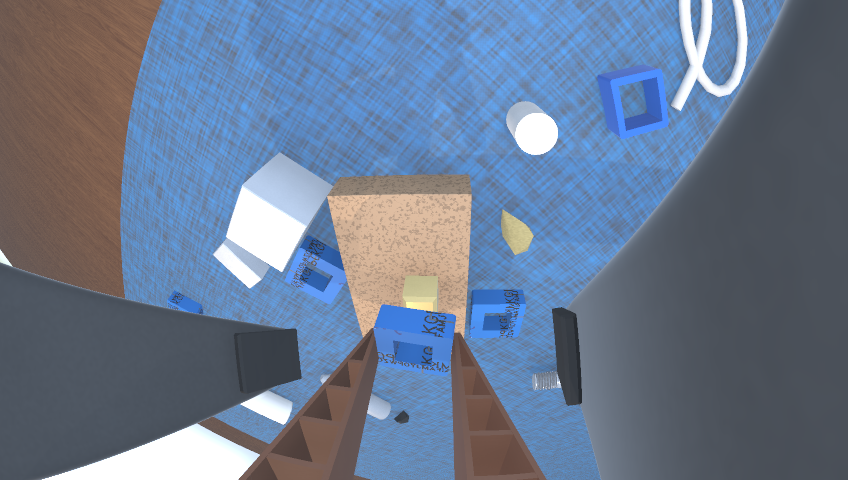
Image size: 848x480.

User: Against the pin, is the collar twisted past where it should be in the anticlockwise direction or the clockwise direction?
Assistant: clockwise
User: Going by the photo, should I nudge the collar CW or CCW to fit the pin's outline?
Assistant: Nudge it 4° CCW.
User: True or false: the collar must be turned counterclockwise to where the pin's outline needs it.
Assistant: True
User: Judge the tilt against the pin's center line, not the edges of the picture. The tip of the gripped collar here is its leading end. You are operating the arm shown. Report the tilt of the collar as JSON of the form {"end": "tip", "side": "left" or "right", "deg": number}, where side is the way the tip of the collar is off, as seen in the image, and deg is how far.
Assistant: {"end": "tip", "side": "right", "deg": 6}
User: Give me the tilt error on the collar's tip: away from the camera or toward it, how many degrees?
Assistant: Toward the camera, 3°
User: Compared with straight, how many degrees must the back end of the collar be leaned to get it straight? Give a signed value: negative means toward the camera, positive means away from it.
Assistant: -3°
